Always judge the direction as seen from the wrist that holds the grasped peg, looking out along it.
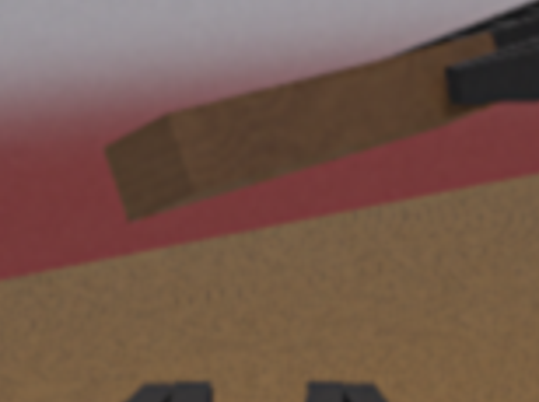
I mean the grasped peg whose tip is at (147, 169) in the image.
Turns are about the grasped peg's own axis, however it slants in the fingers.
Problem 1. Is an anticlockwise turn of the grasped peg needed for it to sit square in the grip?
Yes
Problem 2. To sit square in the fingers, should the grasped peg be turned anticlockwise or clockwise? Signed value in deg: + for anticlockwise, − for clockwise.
15.7
